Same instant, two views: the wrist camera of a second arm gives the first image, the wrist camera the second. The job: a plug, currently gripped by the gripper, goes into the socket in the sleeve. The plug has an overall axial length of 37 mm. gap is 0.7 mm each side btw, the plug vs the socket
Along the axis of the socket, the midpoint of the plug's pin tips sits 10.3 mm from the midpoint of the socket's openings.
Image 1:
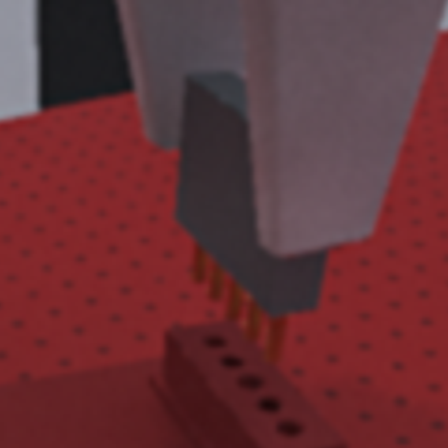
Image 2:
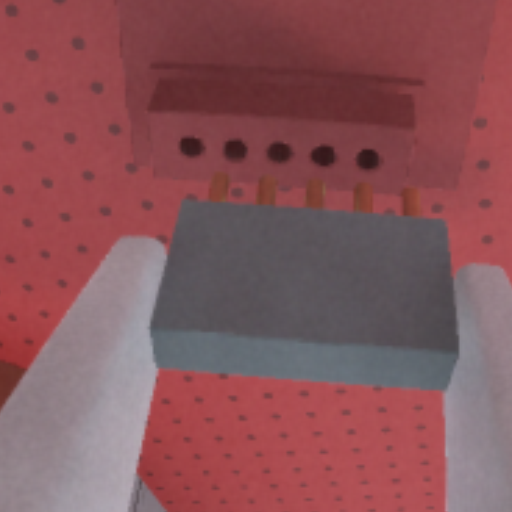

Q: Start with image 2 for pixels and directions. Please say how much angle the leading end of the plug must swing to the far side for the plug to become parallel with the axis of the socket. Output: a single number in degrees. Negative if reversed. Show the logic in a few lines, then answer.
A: Leading end at [315, 185]
30 mm back along its center line: [305, 321]
If it were straight, that would be at [305, 317]
The difference has a component of 3.0 px to the far side
At about 4.73 px/mm, that's 3.0 / 4.73 = 0.6 mm
Its tail end leans asin(0.6 / 30) = 1° that way, so its leading end points to the near side
Answer: 1
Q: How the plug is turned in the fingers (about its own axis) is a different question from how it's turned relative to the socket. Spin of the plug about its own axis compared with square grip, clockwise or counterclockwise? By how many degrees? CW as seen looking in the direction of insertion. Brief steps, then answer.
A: Across its leading end, its midline runs from [212, 178] to [419, 193]
Square in the fingers, that would run from [212, 178] to [419, 193]
So it's rolled about 0°
Answer: 0°
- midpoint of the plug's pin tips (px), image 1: [233, 316]
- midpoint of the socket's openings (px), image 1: [250, 381]
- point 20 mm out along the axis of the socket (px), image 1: [263, 284]
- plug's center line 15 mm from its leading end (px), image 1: [243, 240]
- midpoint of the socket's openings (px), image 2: [279, 154]
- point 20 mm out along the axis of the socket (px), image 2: [268, 226]
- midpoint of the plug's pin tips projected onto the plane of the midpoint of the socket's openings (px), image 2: [318, 150]
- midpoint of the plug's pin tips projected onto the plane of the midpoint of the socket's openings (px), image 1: [227, 364]
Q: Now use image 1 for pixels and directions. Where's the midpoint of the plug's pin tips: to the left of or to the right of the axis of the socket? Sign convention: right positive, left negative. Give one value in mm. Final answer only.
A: -4.7
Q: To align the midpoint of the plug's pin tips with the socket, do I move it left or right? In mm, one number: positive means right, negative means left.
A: 4.7
